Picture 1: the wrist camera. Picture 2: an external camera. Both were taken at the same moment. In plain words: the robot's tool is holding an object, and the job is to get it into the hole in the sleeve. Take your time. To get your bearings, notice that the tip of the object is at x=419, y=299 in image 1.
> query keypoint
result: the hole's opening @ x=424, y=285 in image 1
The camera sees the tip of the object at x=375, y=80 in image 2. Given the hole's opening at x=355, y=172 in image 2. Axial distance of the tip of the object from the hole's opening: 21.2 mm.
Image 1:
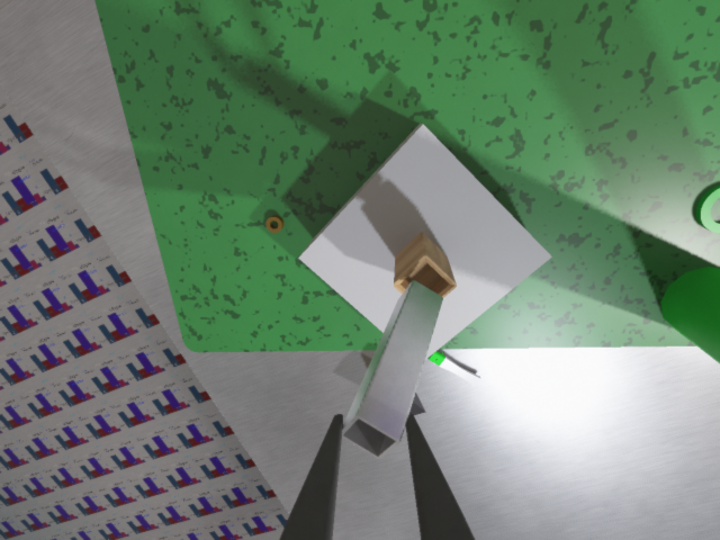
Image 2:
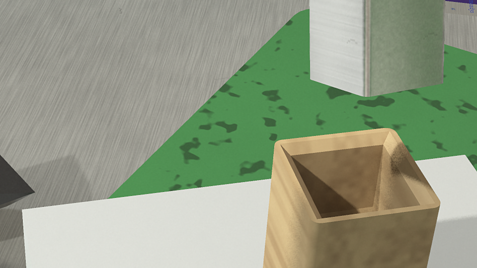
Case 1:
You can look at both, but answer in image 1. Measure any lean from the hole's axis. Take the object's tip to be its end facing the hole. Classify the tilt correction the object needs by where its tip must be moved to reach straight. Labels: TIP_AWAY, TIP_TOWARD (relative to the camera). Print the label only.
TIP_AWAY

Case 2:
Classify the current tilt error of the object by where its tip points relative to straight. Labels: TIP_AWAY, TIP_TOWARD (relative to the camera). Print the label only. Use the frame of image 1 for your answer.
TIP_TOWARD

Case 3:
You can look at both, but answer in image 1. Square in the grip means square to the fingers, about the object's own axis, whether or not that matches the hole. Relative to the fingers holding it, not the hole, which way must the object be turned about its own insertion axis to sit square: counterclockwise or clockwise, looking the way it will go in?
Counterclockwise

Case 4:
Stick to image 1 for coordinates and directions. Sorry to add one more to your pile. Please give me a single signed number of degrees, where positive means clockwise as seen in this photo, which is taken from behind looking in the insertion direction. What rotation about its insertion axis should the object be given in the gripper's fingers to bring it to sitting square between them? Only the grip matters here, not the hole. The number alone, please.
-26

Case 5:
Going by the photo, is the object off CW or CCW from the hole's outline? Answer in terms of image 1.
It's off 15° CCW.

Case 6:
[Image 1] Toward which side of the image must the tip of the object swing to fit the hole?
Left
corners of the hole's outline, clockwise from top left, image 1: x=399, y=285, x=425, y=261, x=450, y=285, x=424, y=307
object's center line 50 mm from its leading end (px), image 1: x=395, y=364
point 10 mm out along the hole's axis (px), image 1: x=425, y=291
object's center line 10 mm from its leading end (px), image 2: x=376, y=32
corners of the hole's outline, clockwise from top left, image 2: x=291, y=148, x=384, y=137, x=422, y=198, x=323, y=211
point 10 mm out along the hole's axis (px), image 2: x=361, y=134
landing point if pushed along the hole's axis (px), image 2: x=362, y=163
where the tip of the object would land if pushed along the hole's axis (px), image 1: x=418, y=285

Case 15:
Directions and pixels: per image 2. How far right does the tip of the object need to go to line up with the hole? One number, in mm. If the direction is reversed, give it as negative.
-1

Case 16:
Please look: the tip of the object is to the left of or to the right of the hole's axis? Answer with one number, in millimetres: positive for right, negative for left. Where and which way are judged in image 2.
1

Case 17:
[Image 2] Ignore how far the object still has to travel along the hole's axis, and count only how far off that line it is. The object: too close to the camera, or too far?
Too far
